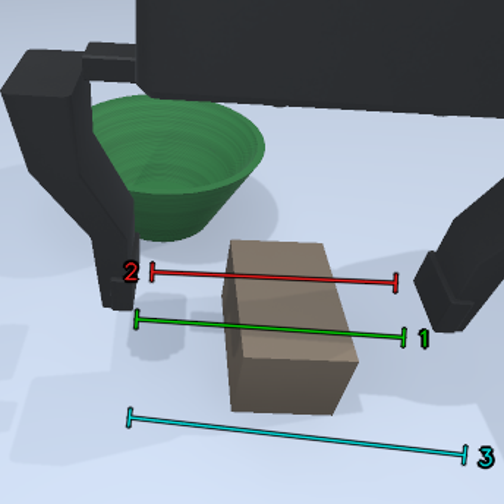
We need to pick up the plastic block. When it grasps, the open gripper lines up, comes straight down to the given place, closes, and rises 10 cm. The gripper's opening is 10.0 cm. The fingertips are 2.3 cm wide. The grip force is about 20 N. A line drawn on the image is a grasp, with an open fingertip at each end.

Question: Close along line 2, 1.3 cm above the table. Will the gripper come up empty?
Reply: No
